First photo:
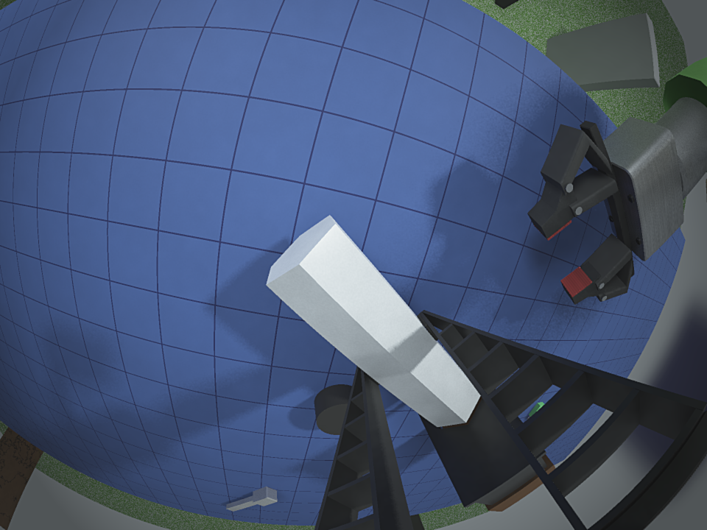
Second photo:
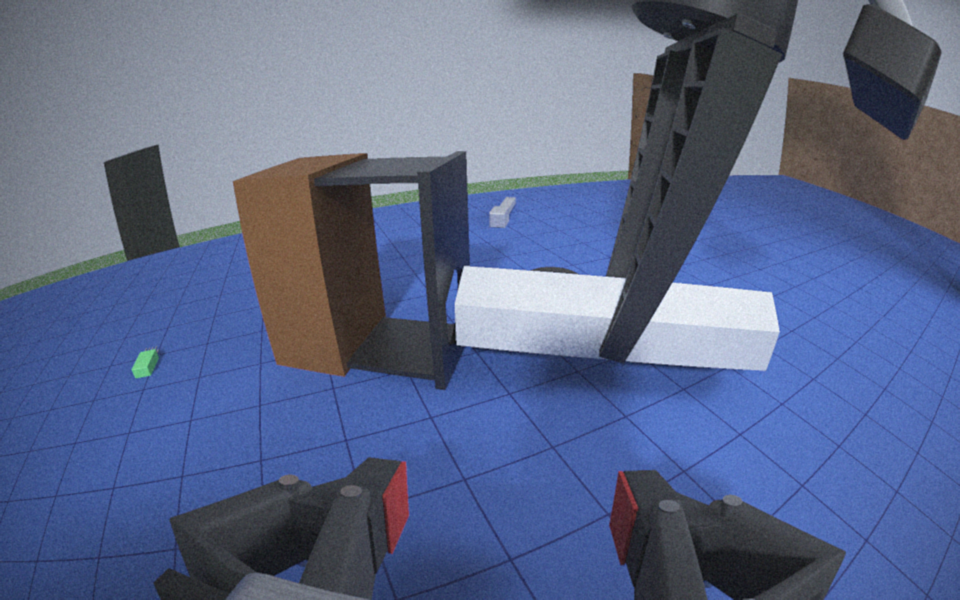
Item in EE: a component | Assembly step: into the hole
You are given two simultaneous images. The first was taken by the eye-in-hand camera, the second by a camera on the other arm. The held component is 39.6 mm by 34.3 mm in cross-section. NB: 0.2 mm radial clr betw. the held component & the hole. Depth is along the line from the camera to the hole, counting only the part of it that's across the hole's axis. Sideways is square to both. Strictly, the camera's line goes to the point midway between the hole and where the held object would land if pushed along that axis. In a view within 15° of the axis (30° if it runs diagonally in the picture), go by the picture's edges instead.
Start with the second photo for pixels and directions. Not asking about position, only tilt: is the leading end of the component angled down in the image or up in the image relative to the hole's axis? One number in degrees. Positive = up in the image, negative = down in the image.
0

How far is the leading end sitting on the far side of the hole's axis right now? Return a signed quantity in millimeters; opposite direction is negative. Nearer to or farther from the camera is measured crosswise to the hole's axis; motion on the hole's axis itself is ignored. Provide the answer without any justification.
0
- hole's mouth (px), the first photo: (454, 403)
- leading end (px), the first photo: (452, 401)
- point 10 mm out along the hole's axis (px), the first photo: (448, 397)
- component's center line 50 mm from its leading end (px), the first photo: (416, 366)
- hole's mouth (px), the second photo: (457, 306)
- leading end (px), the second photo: (465, 306)
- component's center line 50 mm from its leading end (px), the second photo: (575, 315)
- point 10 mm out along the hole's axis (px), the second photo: (479, 307)
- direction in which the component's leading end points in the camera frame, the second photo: [-0.98, -0.08, 0.19]
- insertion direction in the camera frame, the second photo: [-0.98, -0.08, 0.19]
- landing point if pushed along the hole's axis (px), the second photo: (457, 305)
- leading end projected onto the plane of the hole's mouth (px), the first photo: (454, 403)
